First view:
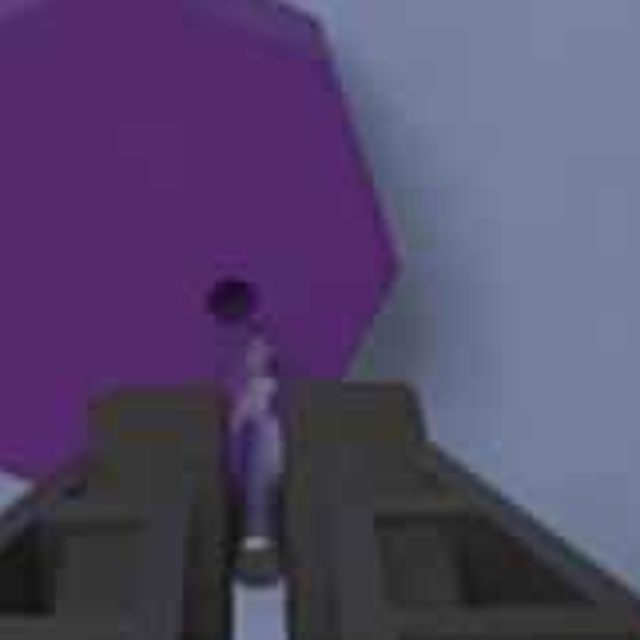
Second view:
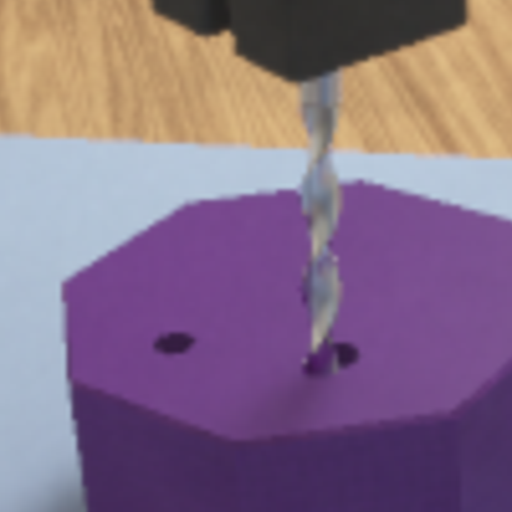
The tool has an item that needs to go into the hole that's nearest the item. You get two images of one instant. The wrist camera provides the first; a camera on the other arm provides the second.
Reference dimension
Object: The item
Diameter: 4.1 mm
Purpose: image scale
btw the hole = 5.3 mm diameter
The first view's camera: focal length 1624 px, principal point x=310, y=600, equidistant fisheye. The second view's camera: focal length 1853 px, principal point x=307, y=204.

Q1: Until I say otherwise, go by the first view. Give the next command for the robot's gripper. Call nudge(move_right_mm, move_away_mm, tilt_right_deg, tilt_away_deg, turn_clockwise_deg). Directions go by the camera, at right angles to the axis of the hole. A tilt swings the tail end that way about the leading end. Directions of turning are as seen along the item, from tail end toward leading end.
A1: nudge(-2.0, -3.1, 0, 4, 0)
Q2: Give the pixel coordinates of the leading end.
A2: x=253, y=332
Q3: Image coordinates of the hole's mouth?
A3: x=233, y=303
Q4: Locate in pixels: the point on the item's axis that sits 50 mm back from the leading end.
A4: x=257, y=540
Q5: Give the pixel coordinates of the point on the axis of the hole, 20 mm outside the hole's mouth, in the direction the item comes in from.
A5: x=232, y=382
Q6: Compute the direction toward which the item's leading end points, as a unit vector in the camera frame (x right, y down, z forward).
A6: [-0.04, -0.45, 0.89]
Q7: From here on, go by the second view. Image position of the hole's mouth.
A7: x=334, y=355
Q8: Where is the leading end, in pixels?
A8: x=320, y=371
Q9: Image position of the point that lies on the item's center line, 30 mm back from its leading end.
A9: x=319, y=102
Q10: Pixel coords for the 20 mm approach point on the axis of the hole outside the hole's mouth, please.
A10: x=322, y=186
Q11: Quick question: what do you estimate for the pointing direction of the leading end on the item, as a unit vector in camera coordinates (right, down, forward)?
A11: [0.01, 0.91, 0.42]
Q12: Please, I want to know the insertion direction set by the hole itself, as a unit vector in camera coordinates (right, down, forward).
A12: [0.07, 0.89, 0.46]
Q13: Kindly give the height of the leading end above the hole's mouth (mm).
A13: 0.3 mm
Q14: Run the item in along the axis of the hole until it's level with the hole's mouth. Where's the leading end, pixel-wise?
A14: x=321, y=374
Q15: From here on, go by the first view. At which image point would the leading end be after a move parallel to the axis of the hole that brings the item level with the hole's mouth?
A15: x=253, y=331
